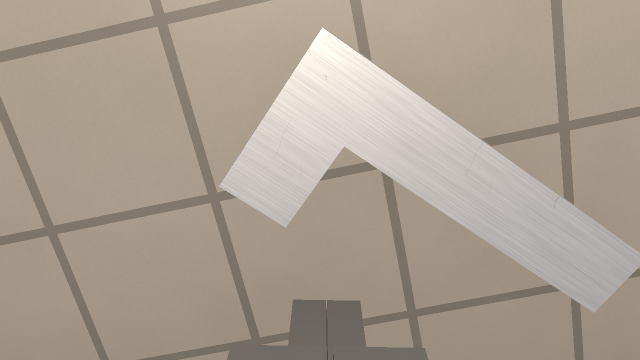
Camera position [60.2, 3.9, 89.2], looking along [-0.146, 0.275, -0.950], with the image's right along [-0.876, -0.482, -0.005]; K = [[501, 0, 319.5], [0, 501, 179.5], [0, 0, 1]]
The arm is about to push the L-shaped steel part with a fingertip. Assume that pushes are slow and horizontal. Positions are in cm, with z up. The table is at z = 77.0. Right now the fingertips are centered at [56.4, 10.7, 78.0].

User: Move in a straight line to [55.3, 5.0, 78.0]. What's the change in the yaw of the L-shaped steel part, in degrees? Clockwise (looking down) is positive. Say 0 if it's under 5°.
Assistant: -29

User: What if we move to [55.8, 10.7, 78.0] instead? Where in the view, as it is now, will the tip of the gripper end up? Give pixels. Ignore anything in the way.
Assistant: [345, 341]
